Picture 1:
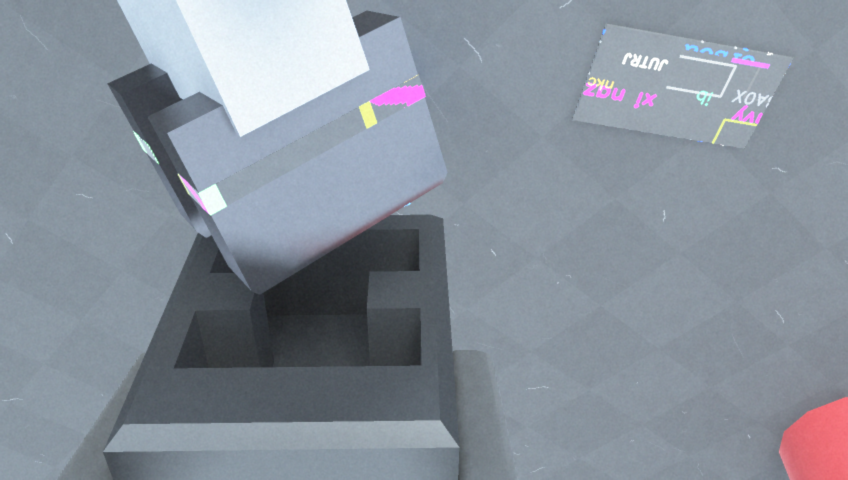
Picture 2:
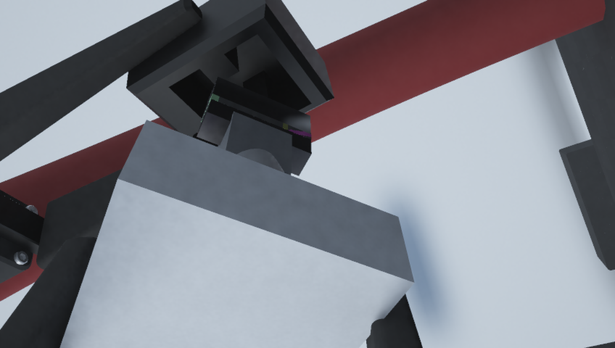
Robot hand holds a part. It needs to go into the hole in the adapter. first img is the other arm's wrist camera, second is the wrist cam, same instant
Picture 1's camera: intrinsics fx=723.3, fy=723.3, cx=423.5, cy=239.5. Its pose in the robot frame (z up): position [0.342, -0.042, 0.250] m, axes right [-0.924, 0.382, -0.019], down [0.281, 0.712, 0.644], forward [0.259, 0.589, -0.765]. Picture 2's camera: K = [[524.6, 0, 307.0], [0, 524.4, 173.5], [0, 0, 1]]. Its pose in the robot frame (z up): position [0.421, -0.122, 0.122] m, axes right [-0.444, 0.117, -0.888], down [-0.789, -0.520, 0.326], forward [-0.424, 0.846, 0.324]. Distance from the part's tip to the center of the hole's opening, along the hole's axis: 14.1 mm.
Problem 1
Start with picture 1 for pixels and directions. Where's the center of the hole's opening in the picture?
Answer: [311, 290]
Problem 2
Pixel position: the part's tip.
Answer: [309, 202]
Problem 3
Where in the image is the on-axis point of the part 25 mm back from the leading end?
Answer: [222, 5]
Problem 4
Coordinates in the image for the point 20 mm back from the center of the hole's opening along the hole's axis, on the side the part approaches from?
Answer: [296, 157]
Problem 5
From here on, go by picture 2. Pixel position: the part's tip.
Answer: [246, 133]
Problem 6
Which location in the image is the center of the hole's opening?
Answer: [243, 95]
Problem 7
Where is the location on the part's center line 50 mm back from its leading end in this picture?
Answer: [225, 266]
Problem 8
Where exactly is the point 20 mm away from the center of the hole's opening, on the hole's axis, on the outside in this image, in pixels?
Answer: [248, 145]
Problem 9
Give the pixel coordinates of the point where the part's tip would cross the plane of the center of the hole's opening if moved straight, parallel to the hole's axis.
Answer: [243, 99]
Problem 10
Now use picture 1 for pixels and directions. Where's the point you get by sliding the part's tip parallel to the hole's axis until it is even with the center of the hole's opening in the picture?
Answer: [318, 293]
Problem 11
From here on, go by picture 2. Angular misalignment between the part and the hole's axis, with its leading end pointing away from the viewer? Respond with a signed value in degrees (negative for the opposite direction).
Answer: 14.0
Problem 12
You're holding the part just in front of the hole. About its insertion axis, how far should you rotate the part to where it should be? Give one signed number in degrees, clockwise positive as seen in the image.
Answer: +33.5°
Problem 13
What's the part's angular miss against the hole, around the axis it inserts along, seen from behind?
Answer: 33.5 degrees counterclockwise
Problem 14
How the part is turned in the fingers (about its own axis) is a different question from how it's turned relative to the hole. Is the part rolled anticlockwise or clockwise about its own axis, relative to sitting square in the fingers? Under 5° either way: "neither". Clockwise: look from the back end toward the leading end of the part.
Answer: clockwise
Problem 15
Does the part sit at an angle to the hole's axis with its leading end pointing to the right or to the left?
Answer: right
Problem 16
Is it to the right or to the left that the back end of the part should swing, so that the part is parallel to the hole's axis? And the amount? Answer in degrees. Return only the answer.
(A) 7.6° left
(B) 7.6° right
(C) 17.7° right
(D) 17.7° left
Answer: B
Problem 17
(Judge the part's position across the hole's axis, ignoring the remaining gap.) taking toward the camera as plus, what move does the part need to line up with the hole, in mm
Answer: +1.2 mm
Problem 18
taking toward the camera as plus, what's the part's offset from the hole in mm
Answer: -1.2 mm
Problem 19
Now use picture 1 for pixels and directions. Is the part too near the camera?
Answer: Yes
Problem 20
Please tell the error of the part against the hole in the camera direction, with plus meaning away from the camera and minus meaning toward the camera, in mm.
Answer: -0.9 mm
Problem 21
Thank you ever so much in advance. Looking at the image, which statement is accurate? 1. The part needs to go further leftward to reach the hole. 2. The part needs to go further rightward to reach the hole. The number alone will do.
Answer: 1
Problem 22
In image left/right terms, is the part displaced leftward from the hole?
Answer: No
